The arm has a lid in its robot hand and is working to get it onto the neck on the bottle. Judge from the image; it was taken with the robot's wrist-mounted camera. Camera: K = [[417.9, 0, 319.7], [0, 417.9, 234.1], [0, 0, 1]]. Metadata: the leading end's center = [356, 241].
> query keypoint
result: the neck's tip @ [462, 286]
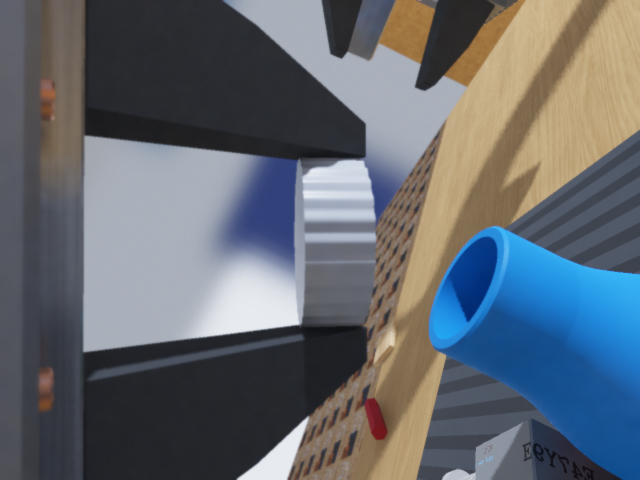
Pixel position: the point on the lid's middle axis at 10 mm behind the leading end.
[316, 242]

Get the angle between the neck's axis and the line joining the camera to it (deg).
69°

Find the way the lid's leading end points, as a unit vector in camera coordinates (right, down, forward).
[0.99, 0.00, 0.11]

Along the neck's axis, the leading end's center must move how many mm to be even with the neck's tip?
29.3 mm

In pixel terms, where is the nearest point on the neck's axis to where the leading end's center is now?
[358, 235]

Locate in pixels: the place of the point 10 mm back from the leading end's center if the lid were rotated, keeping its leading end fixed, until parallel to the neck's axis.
[320, 224]

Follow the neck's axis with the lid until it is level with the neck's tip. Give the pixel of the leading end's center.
[460, 292]

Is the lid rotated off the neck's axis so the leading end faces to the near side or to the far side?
far side

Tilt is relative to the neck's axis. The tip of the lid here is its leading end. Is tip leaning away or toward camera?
away

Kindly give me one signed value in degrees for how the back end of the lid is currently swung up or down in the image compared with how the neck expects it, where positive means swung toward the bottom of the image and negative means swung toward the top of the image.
+26°

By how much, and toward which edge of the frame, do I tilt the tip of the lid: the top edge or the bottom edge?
26° toward the bottom edge

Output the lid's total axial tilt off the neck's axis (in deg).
27°
